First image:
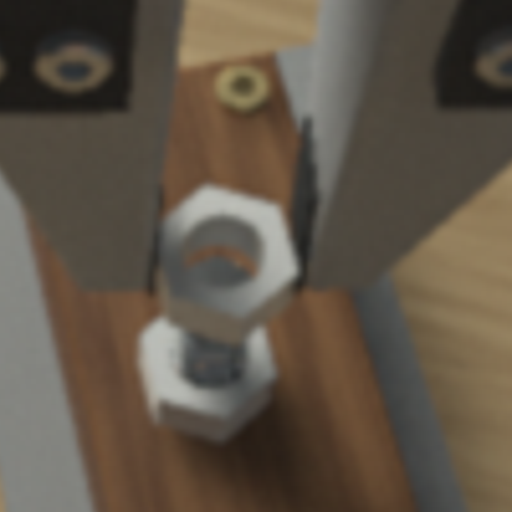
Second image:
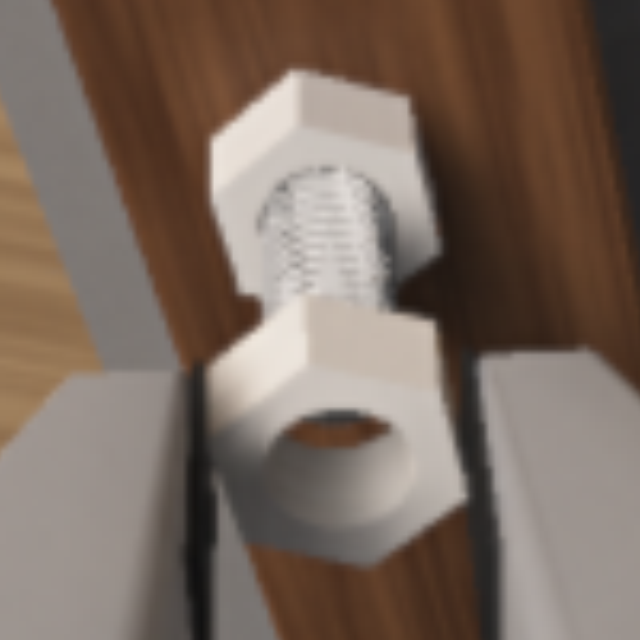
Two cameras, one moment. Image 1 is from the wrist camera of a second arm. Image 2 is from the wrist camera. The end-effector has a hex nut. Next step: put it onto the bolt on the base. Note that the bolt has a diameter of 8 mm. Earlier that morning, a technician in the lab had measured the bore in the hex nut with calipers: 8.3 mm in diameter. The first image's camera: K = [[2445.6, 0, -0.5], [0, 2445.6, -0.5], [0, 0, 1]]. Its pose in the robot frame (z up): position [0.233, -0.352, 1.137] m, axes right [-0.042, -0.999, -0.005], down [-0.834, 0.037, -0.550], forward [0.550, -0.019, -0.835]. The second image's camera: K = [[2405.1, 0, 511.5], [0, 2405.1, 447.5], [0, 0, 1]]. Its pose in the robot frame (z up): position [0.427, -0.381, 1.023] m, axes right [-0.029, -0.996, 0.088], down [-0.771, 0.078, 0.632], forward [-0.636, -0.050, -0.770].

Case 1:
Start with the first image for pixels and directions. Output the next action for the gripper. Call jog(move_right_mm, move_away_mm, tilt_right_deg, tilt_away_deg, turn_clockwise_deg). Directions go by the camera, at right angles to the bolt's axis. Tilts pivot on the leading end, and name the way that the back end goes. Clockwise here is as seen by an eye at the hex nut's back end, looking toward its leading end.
jog(0.0, 0.0, 0, 0, 0)
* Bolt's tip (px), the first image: (218,289)
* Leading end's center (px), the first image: (220,282)
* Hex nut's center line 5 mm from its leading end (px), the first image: (223,259)
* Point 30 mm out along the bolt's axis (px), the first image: (241,140)
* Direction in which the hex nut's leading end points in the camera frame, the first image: [0.01, 0.55, 0.83]
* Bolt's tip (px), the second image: (334,375)
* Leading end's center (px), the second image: (335,392)
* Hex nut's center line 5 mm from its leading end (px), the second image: (338,448)
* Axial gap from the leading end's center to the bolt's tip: 1.6 mm
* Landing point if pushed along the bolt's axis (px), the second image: (334,375)
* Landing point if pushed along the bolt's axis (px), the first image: (218,289)
